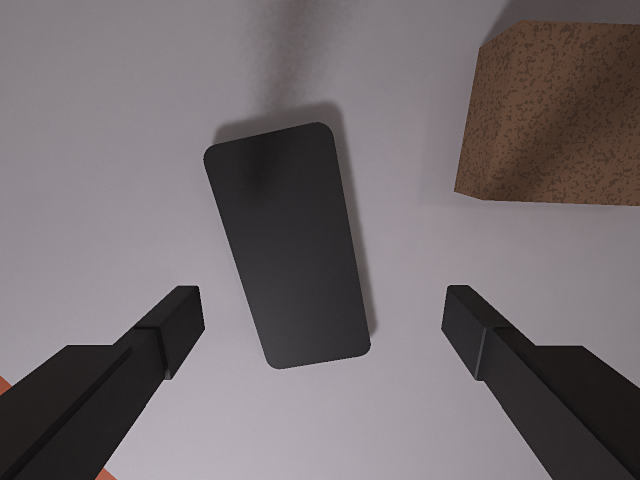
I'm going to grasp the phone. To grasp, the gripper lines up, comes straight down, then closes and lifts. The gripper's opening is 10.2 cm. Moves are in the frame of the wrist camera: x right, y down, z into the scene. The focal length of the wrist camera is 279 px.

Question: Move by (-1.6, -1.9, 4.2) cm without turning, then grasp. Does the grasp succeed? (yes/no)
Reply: yes
